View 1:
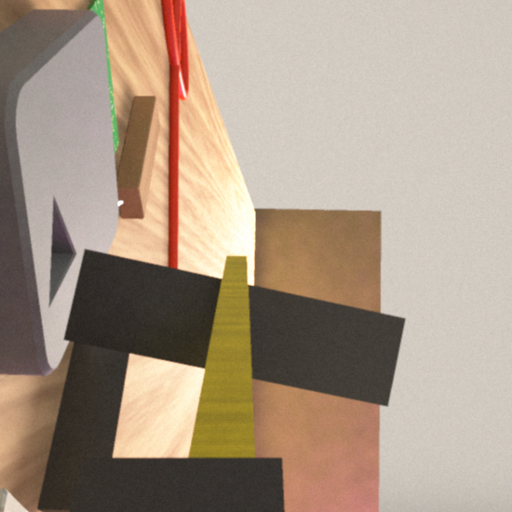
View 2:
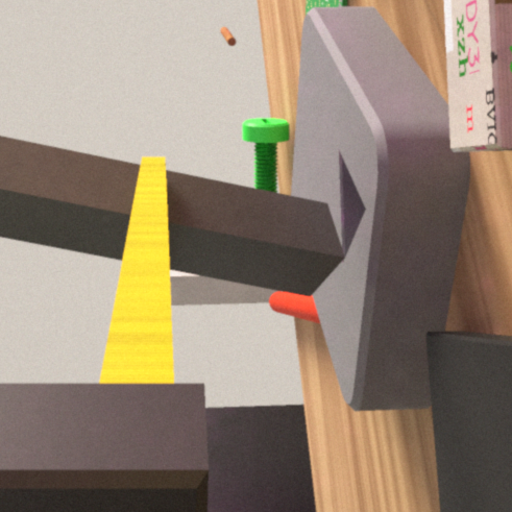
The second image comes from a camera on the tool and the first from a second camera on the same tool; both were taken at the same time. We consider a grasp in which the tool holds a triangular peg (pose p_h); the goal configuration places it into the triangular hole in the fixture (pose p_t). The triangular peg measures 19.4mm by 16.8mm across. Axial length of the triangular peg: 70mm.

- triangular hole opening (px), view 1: (60, 252)
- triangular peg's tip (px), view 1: (77, 293)
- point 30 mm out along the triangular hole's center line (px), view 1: (187, 254)
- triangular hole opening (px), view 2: (348, 206)
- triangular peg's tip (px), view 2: (327, 252)
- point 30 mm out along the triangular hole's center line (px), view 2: (210, 210)
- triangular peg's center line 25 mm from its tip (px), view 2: (205, 227)
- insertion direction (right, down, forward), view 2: [1.00, -0.02, 0.04]
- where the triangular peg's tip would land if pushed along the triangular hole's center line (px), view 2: (368, 251)
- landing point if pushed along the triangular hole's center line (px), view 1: (39, 292)
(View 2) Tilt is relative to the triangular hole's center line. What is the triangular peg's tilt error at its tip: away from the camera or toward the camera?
The tip is off by 6° away from the camera.
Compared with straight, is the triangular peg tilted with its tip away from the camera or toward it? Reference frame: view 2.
It's tilted with its tip away from the camera.
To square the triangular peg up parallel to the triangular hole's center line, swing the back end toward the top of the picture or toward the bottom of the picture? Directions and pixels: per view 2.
down
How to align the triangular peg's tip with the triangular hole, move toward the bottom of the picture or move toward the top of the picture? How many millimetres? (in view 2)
9.2 mm up
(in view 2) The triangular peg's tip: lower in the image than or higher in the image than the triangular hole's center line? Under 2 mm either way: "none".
lower
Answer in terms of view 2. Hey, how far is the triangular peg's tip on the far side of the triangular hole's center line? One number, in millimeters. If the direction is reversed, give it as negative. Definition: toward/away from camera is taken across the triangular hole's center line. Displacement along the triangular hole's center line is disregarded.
-14.8
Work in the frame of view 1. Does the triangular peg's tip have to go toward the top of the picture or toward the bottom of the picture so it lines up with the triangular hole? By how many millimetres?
9.1 mm up
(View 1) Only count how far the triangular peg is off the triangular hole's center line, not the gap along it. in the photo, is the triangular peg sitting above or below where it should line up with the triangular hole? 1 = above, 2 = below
2
